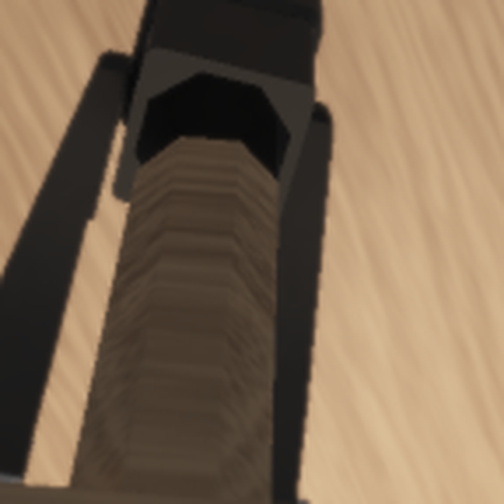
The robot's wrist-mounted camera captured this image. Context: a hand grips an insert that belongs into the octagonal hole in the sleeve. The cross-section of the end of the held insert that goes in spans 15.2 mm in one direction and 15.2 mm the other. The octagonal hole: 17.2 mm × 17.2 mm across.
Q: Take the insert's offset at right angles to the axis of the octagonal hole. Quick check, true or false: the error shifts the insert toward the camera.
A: True
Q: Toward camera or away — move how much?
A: 0.9 mm away from the camera.
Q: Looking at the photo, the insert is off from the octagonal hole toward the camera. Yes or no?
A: Yes
